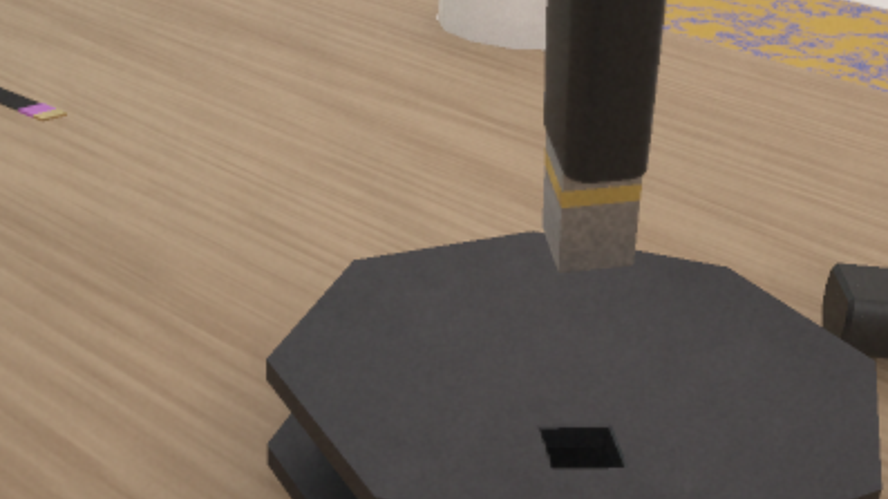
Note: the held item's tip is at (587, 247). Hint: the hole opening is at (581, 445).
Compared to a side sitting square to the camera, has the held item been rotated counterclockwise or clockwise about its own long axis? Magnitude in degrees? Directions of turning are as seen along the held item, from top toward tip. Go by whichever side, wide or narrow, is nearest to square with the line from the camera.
16° counterclockwise
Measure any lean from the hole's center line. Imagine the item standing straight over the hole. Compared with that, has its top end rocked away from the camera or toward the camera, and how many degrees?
Toward the camera, 13 degrees.
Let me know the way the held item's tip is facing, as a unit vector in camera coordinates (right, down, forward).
[-0.01, 0.75, 0.66]
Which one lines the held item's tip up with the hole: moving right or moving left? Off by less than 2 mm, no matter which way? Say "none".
Right
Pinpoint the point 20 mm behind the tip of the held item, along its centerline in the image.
(596, 113)
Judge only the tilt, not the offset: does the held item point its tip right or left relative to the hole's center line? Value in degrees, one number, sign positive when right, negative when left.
3
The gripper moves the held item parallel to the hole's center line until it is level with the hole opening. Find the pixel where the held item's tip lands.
(560, 444)
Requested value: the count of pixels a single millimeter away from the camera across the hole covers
3.9
